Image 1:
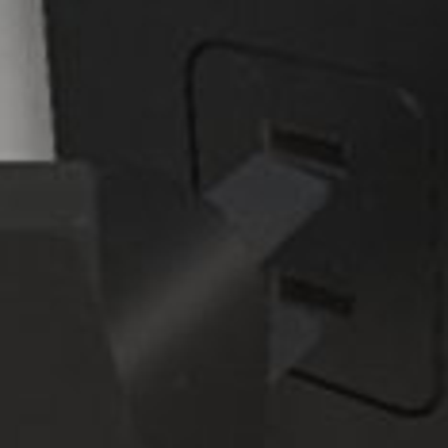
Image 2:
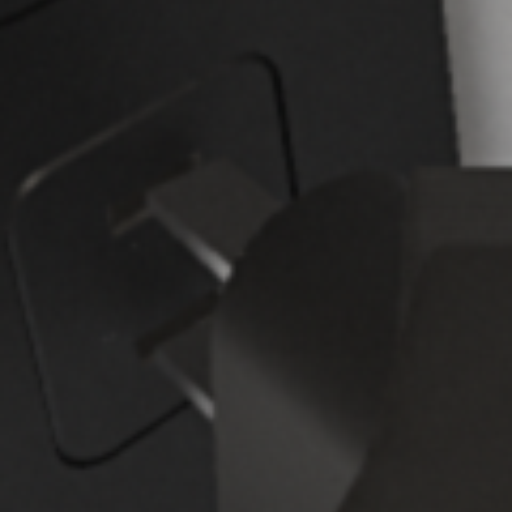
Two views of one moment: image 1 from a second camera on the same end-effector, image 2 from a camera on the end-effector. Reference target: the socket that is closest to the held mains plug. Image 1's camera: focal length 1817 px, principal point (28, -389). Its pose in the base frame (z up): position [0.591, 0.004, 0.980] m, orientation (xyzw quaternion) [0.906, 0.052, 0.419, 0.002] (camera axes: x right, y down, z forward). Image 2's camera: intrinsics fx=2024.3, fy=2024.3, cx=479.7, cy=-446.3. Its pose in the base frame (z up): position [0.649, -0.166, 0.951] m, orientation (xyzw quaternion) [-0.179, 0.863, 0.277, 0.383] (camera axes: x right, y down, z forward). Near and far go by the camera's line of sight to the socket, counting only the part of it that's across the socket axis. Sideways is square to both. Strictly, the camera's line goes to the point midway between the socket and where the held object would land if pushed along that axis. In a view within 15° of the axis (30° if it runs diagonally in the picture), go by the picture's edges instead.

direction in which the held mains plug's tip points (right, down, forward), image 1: [0.64, -0.24, 0.73]

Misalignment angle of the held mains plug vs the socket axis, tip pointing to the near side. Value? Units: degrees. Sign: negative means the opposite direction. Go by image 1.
+2

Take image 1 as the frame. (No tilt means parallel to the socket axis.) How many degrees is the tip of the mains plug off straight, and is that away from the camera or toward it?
2°, toward the camera
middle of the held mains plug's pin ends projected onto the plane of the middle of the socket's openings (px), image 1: (302, 234)
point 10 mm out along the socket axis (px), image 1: (237, 281)

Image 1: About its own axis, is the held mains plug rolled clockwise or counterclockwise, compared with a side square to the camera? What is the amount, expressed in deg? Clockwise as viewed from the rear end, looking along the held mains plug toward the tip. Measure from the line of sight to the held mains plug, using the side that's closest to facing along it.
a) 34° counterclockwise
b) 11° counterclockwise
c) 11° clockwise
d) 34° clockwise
a
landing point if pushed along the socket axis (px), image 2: (175, 245)
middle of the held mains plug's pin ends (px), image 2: (187, 257)
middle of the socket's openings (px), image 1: (308, 224)

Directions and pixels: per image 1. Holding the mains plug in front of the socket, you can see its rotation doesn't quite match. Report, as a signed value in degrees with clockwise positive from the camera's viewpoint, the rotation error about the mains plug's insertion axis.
+9 degrees

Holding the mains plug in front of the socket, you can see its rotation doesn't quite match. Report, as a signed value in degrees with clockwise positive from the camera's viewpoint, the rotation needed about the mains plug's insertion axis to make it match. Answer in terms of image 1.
-9 degrees
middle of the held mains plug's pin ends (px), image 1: (291, 242)
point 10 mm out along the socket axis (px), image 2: (249, 341)
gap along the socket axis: 2 mm

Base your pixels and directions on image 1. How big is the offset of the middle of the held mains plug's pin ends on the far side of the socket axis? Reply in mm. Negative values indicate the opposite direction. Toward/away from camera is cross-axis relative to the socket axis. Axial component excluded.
+1

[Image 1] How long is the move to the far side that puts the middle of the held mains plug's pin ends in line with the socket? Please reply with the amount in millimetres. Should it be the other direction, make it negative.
-1
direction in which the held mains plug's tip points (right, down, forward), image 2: [-0.64, -0.24, 0.73]
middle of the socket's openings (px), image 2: (169, 261)
